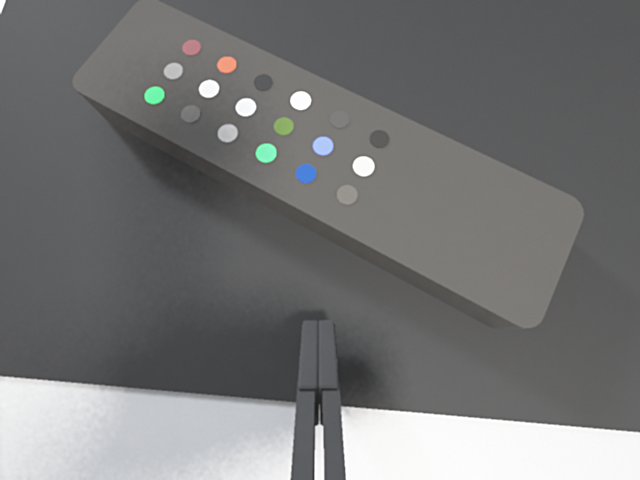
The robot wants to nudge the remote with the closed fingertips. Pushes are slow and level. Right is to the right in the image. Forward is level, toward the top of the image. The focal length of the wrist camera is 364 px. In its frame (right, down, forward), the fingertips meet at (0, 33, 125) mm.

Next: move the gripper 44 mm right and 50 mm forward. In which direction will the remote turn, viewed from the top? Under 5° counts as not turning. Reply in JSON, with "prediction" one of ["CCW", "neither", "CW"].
{"prediction": "CCW"}

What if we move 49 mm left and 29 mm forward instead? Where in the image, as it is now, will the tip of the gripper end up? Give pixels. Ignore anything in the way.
(185, 254)
